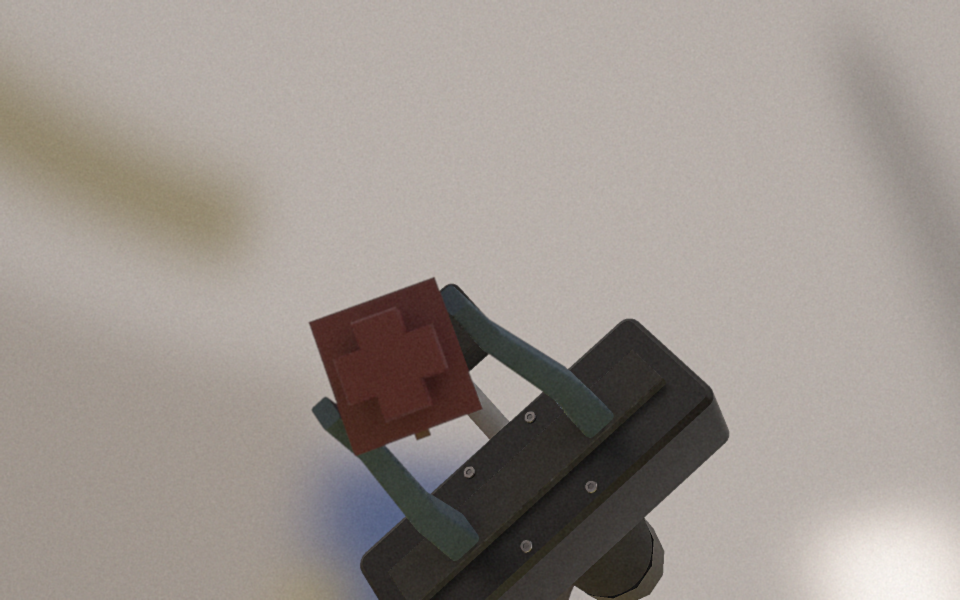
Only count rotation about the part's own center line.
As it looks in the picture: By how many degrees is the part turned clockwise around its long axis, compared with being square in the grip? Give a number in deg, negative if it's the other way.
22
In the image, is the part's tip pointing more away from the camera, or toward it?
Toward
